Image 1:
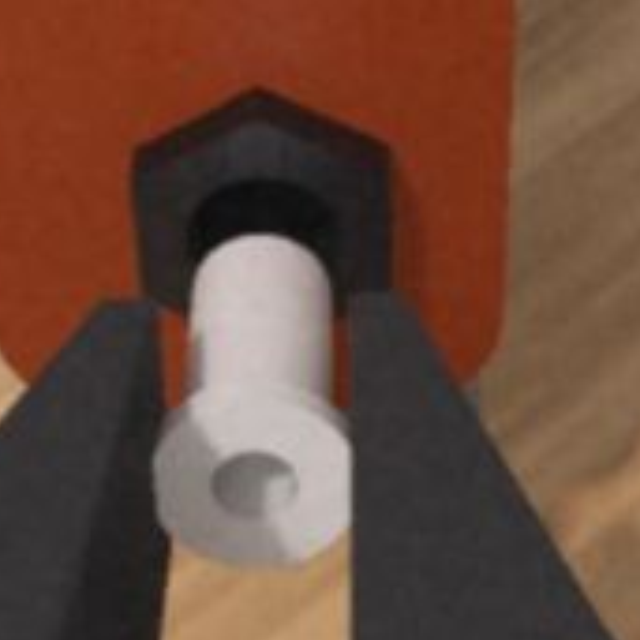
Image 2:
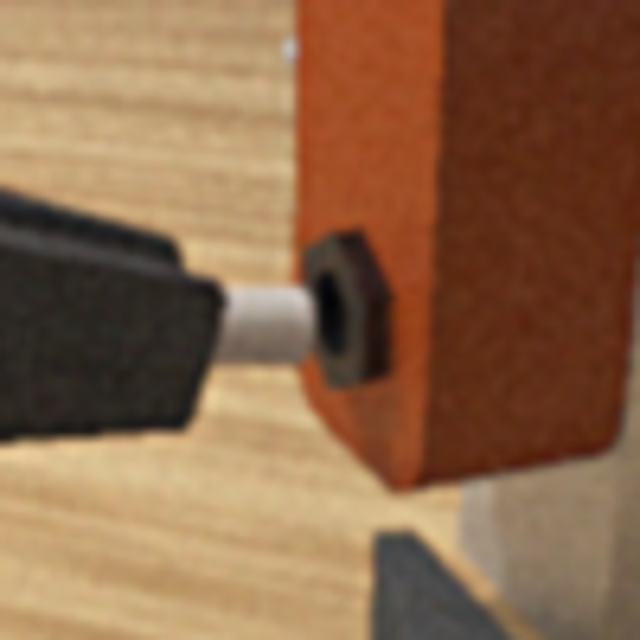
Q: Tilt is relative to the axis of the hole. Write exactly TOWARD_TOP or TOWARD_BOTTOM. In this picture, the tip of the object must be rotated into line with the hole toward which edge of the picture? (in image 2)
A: TOWARD_TOP

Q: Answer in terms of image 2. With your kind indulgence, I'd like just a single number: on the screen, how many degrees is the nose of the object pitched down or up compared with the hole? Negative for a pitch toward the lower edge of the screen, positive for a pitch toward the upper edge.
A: -8°

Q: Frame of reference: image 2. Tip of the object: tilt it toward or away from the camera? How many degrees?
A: Toward, 4°

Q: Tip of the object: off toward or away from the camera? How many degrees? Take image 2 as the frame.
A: Away, 4°

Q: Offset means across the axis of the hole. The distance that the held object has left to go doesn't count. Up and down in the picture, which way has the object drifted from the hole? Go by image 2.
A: Down
